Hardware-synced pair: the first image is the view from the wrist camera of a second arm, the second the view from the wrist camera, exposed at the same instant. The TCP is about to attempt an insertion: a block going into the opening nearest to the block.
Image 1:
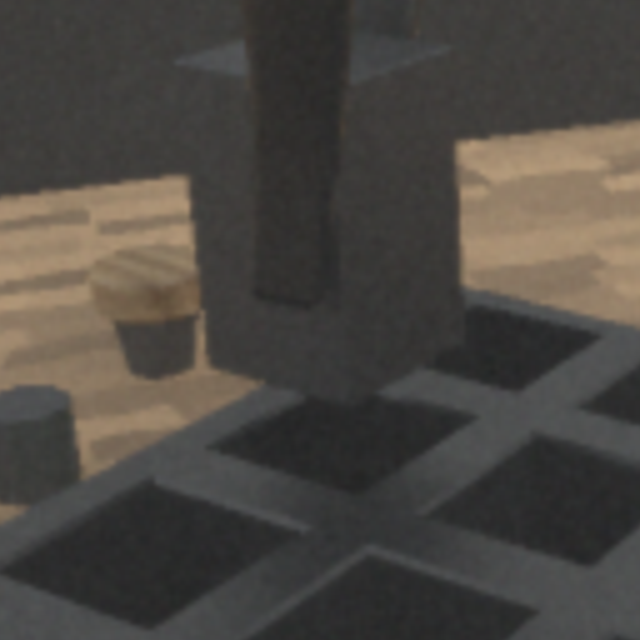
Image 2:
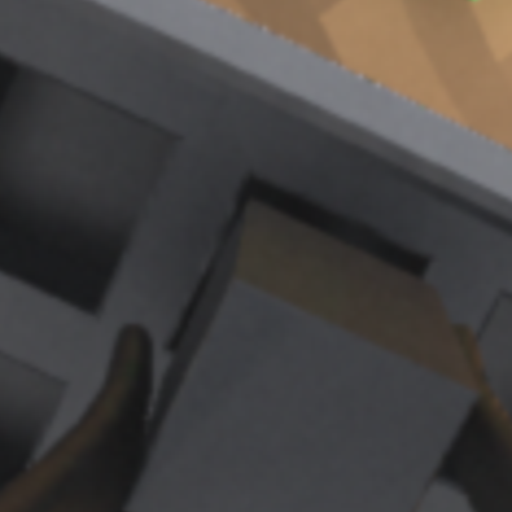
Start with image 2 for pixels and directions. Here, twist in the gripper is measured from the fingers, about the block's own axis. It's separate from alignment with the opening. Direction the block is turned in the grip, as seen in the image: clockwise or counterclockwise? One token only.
clockwise
